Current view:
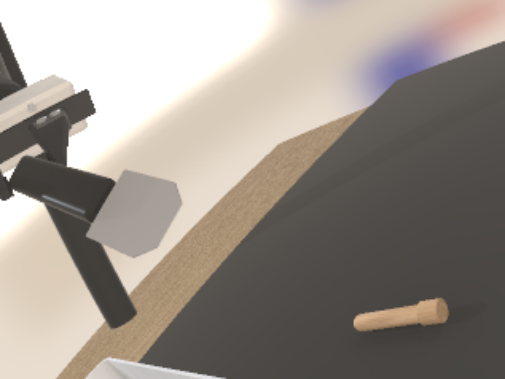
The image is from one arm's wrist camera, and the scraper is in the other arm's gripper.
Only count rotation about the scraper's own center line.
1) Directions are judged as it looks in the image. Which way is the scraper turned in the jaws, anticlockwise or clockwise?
Anticlockwise
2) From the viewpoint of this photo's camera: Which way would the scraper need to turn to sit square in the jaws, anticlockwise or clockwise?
Clockwise
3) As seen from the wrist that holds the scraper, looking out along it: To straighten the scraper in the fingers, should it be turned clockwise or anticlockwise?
Anticlockwise
